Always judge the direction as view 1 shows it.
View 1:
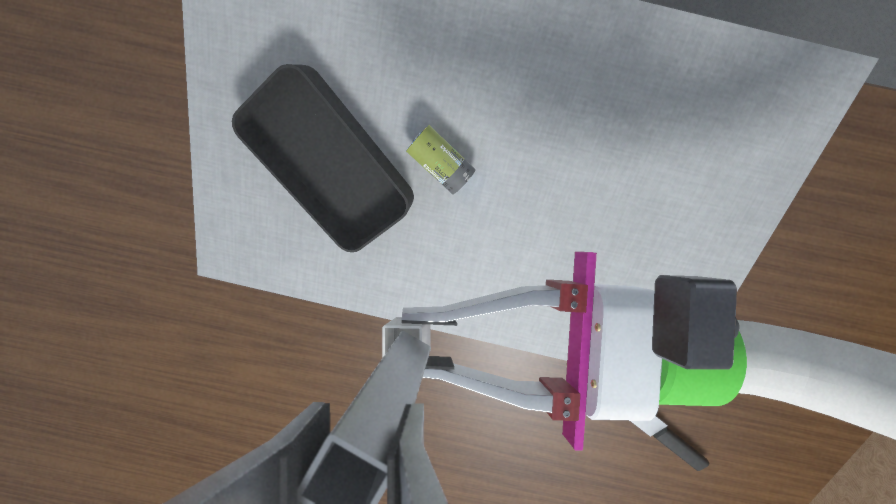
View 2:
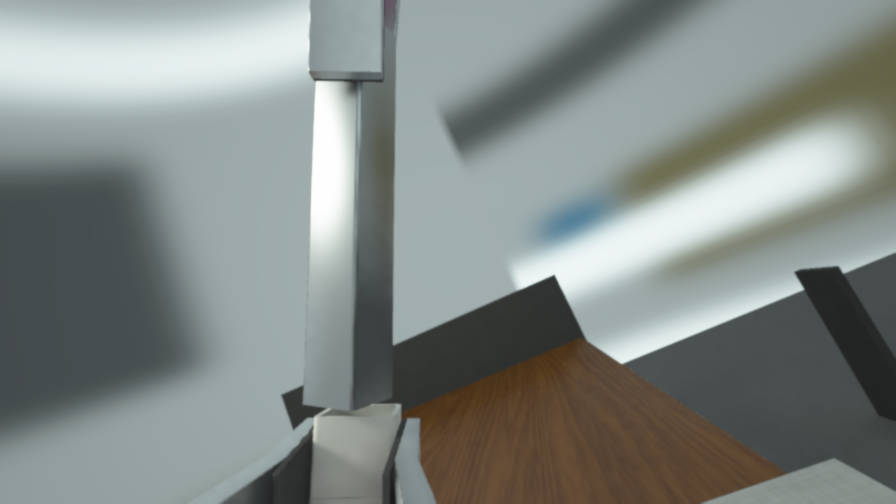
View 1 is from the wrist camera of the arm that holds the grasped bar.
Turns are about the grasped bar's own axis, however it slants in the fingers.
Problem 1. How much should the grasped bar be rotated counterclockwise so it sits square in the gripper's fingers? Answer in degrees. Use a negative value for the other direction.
30
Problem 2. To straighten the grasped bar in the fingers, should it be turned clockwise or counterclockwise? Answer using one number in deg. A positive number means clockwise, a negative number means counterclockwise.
-30
